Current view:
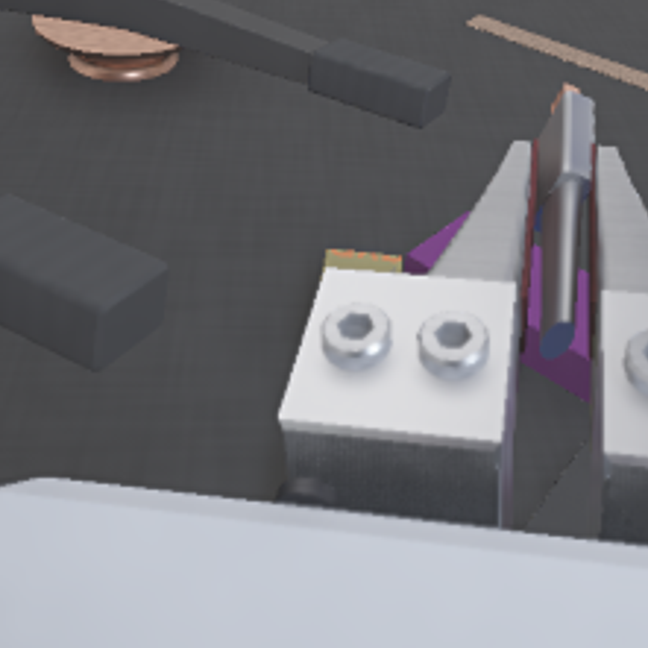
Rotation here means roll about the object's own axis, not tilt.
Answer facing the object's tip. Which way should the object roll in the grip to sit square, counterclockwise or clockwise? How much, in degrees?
clockwise, 23°
